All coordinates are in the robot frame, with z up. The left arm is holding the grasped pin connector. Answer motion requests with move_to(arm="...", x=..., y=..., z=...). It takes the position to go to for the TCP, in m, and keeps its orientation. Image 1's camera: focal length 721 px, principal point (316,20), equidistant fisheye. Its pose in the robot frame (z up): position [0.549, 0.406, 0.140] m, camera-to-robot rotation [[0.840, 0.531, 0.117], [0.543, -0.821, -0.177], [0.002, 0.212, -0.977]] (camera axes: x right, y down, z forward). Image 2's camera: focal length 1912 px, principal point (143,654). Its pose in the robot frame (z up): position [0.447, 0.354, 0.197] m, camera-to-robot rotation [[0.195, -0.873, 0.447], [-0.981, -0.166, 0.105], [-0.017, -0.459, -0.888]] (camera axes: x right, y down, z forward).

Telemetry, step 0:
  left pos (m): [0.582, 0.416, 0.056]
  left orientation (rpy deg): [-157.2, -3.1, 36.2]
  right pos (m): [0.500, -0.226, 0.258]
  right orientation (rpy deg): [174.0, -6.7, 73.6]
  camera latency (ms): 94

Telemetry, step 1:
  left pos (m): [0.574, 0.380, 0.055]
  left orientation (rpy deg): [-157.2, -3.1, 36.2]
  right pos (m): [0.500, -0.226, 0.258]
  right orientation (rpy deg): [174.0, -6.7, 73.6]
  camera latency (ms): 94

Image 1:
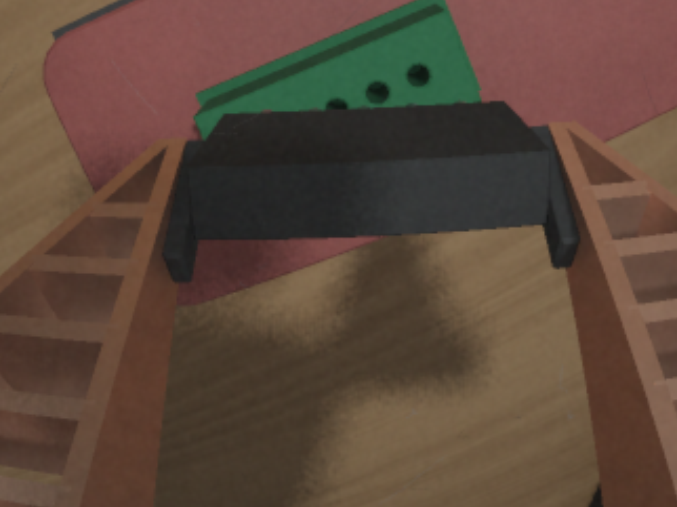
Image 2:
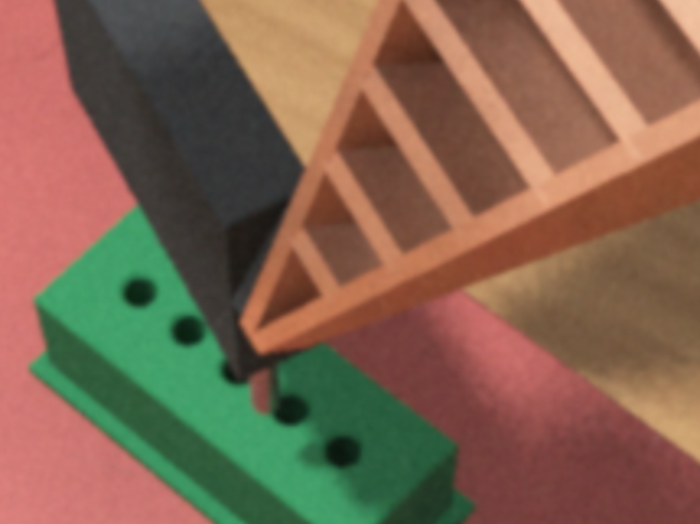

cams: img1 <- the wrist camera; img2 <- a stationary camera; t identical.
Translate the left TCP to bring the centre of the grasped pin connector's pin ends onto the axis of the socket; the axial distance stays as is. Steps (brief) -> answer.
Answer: Now at [0.574, 0.380, 0.055]
Move by [-0.003, -0.004, 0.000]
x: 0.574 - 0.003 = 0.571
y: 0.380 - 0.004 = 0.376
z: 0.055 + 0.000 = 0.055
Answer: move_to(arm="left", x=0.571, y=0.376, z=0.055)

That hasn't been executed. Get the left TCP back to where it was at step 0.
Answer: move_to(arm="left", x=0.582, y=0.416, z=0.056)
